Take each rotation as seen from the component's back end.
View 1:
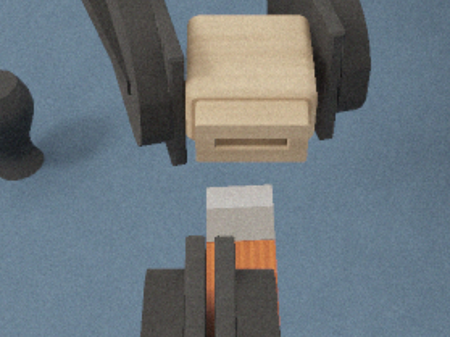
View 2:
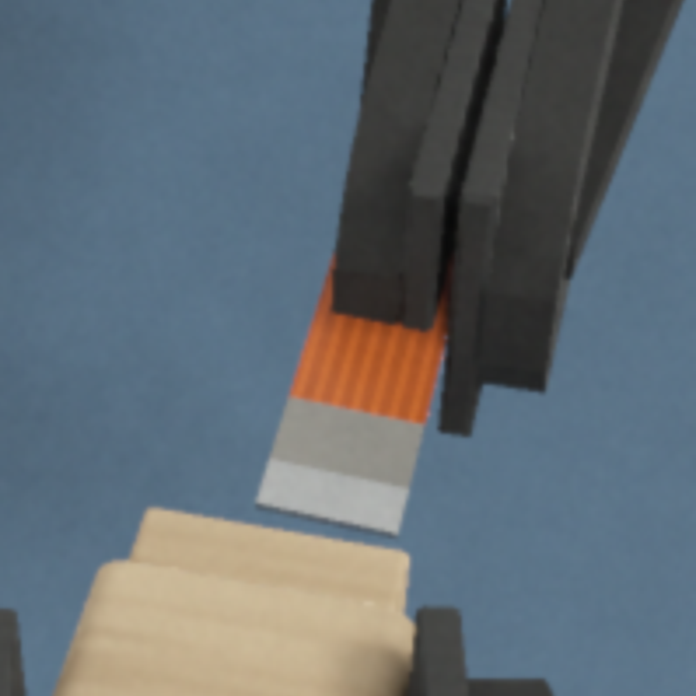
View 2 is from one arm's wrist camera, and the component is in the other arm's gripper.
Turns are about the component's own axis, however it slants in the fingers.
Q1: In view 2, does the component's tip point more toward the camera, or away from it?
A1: toward
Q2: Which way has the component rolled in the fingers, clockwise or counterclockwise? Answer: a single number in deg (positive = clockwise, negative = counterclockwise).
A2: -4
